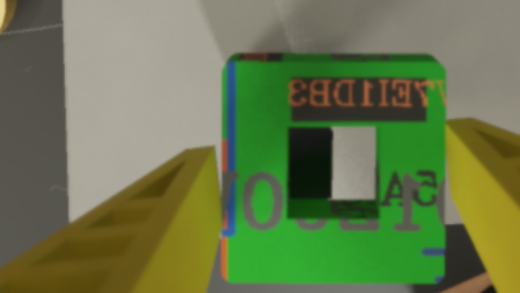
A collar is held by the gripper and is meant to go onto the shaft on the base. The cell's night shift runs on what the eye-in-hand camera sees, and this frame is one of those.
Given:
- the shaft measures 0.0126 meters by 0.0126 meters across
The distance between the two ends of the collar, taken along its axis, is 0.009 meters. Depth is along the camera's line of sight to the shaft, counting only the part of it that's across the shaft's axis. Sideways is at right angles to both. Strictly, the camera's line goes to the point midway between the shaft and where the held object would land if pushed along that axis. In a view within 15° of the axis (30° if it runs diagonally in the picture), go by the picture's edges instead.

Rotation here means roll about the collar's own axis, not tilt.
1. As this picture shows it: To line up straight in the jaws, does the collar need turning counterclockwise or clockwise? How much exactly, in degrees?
Counterclockwise, 7°
